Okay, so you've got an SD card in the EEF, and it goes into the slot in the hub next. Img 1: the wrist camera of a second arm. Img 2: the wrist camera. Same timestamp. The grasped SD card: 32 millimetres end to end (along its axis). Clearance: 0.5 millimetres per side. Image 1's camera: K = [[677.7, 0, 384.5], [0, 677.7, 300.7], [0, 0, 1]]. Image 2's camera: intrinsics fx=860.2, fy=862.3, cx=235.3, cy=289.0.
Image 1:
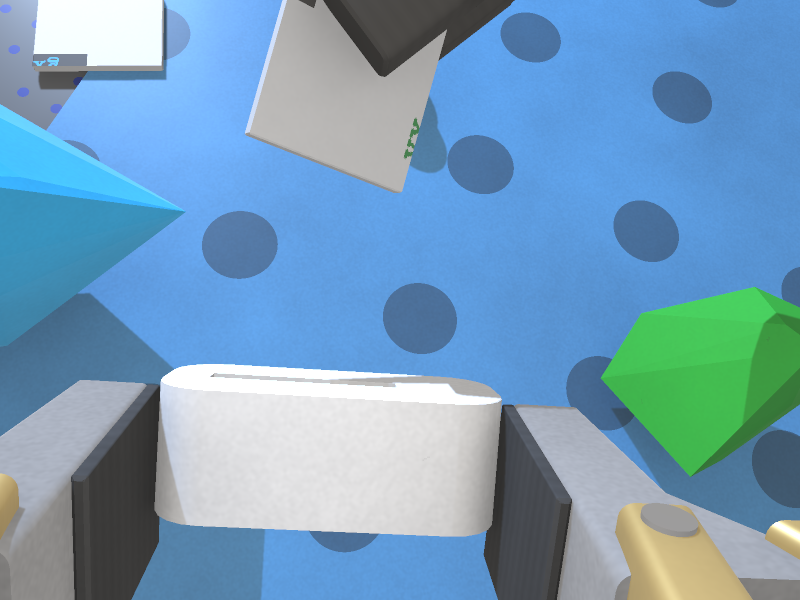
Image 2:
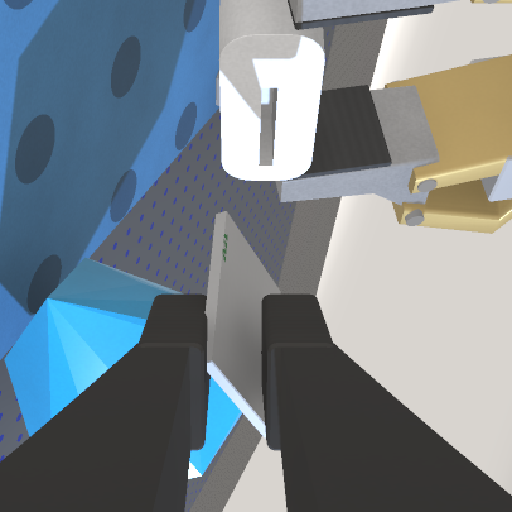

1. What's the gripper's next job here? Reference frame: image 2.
Tilt the SD card's tail end 3 degrees right and 12 degrees away from the camera, pivoting on its leading end. Twist it 26 degrees clockwise, as seen from its tail end. Shift the SD card 3.8 mm right and 1.2 mm away from the camera. Then guide it straight in.
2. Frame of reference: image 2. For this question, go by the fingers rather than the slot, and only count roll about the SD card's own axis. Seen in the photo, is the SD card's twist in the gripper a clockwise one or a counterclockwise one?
It's a counterclockwise twist.
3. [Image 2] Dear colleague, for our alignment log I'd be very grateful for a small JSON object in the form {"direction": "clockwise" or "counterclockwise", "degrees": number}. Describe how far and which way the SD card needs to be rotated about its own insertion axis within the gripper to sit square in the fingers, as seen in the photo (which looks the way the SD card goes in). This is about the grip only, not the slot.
{"direction": "clockwise", "degrees": 26}
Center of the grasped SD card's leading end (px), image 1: (327, 165)
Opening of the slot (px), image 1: (304, 380)
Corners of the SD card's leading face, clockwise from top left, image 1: (244, 135), (249, 133), (401, 193), (394, 193)
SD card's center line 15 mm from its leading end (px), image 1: (356, 62)
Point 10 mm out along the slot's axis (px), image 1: (309, 307)
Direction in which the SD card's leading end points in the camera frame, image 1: [-0.27, 0.96, -0.02]
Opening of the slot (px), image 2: (267, 129)
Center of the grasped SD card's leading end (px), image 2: (250, 254)
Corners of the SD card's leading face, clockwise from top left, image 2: (215, 213), (226, 210), (280, 291), (271, 293)
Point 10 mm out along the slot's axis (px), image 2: (268, 170)
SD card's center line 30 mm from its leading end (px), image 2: (240, 391)
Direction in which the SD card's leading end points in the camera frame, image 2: [0.06, -0.77, 0.63]
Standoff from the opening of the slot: 29.6 mm
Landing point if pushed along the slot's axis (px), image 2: (248, 125)
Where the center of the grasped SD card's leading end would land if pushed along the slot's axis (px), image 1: (313, 375)
